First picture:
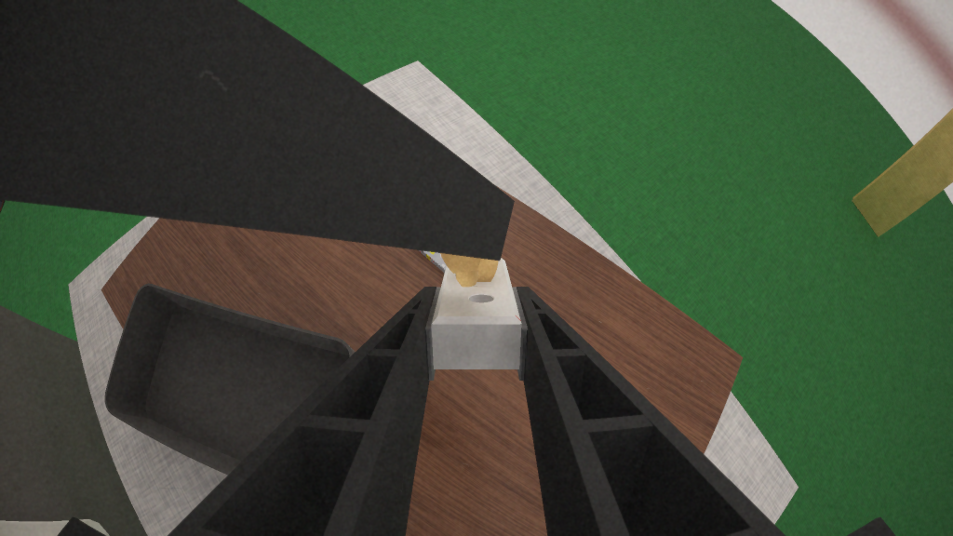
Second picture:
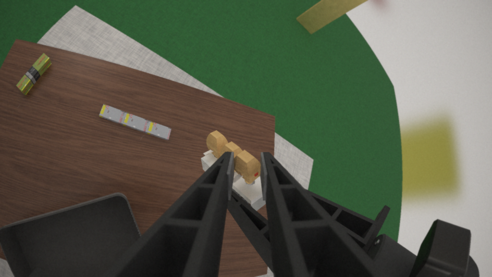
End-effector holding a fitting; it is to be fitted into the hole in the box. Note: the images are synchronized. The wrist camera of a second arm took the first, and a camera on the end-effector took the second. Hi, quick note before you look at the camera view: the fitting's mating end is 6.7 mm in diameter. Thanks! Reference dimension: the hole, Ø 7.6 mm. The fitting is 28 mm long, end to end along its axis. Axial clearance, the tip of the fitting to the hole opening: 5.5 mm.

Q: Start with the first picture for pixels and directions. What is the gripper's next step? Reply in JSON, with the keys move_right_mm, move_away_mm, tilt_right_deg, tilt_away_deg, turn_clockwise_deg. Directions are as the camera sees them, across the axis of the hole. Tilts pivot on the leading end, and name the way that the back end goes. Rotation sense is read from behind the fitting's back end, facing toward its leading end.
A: {"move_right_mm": 3.9, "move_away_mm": 3.3, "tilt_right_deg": 9, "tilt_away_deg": 1, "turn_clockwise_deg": 0}
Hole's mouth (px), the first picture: (481, 298)
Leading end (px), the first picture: (468, 284)
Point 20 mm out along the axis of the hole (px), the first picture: (481, 234)
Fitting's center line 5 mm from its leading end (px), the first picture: (466, 268)
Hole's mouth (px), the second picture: (250, 181)
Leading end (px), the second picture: (249, 181)
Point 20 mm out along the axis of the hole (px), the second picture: (250, 162)
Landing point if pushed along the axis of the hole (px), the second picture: (249, 186)
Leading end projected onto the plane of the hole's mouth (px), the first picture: (468, 301)
